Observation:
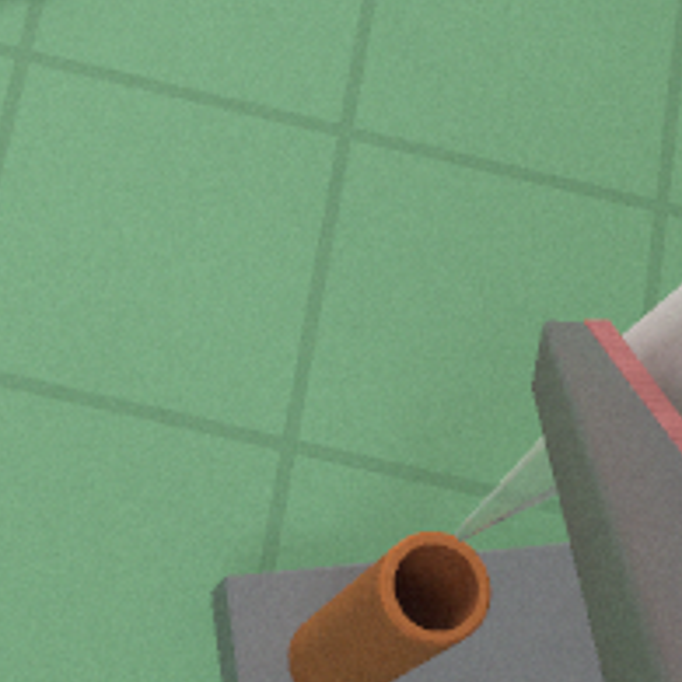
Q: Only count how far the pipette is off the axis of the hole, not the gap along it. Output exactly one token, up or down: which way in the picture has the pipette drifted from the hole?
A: up

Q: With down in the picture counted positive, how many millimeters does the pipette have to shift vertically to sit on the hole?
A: 3.5 mm

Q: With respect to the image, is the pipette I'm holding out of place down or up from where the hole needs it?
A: up
